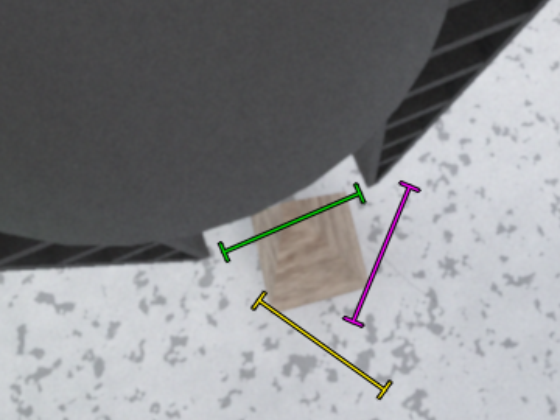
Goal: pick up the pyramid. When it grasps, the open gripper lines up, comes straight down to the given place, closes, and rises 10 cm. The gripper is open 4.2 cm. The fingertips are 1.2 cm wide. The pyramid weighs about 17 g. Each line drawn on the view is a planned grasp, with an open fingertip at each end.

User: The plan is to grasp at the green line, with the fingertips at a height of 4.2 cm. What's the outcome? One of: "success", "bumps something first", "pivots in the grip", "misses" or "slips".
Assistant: success
